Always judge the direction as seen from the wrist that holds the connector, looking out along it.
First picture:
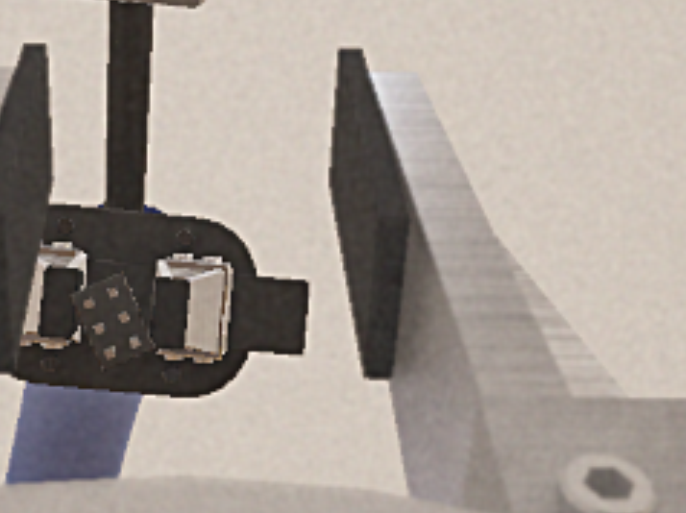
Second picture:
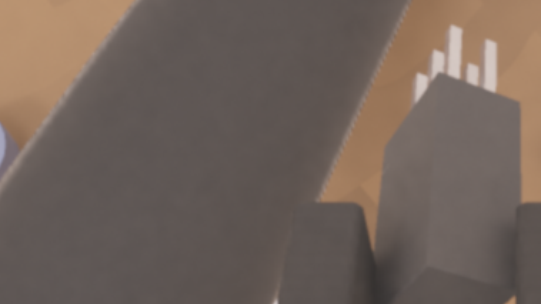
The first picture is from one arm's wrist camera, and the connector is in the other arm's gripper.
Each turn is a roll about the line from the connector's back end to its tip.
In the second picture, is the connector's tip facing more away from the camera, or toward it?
away
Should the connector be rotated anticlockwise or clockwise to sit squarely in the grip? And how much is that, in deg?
anticlockwise, 29.3 degrees
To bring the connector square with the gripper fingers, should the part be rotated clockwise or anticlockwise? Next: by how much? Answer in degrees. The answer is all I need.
anticlockwise, 29.3 degrees
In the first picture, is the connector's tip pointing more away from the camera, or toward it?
toward
